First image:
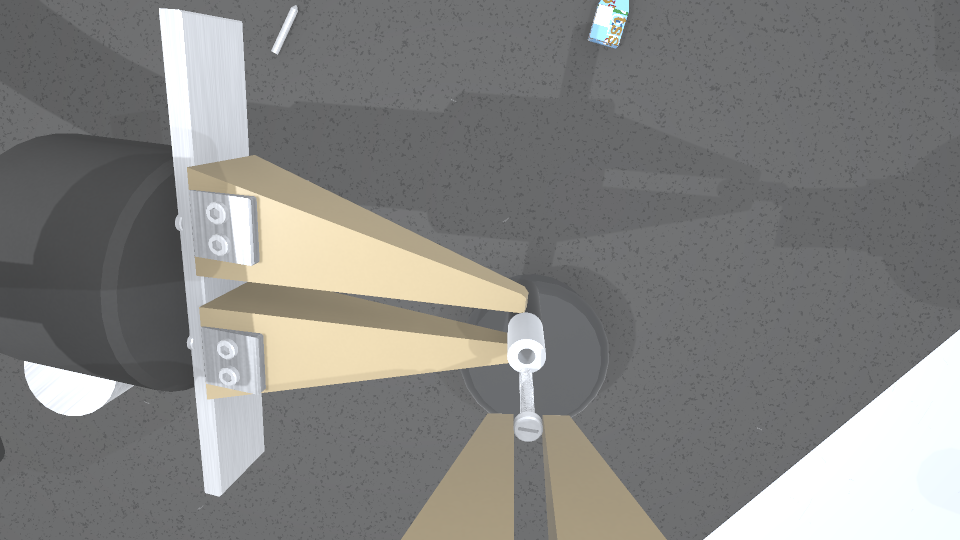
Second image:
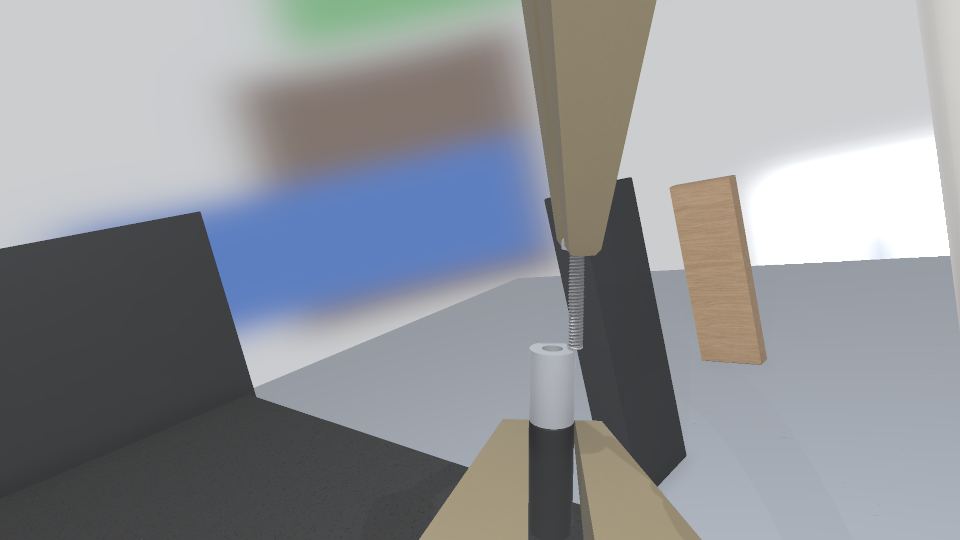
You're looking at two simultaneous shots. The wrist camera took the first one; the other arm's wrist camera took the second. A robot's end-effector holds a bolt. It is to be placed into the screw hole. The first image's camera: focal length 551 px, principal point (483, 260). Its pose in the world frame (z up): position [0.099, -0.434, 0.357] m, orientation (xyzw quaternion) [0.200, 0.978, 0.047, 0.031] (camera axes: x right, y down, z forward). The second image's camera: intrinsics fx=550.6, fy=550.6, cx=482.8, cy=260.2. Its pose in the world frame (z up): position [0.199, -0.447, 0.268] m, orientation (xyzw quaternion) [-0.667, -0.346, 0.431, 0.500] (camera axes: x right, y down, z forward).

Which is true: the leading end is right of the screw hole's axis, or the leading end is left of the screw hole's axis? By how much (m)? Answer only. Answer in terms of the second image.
0.004 m right
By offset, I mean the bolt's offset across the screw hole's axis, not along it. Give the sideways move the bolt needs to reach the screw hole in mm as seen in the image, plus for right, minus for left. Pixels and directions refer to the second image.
-4 mm
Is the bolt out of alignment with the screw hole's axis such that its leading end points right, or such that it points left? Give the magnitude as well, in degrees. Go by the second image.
0°
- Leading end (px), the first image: (525, 373)
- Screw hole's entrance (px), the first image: (526, 356)
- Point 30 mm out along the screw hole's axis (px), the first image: (530, 440)
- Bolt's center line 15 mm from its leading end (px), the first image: (527, 412)
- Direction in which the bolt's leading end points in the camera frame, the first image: [0.05, -0.32, 0.94]
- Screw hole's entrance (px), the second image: (552, 348)
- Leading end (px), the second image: (575, 347)
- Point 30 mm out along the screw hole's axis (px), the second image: (554, 189)
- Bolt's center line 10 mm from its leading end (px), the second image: (576, 296)
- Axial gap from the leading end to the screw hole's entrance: 0.000 m
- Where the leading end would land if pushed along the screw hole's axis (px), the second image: (575, 348)
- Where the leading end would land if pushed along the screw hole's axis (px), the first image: (525, 373)
